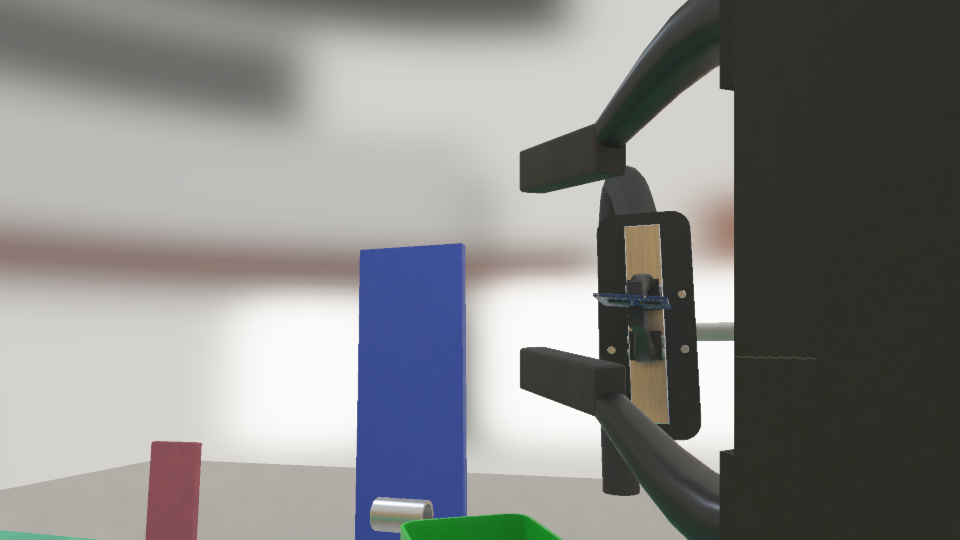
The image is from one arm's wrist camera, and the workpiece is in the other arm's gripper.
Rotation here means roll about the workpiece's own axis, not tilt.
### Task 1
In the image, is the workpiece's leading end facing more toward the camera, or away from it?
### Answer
toward
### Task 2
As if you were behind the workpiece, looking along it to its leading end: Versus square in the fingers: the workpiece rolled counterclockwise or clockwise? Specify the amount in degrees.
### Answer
6 degrees counterclockwise
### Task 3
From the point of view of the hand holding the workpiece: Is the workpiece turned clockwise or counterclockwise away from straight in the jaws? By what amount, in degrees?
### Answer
6 degrees counterclockwise
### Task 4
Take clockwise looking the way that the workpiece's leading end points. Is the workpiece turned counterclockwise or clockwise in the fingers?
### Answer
counterclockwise
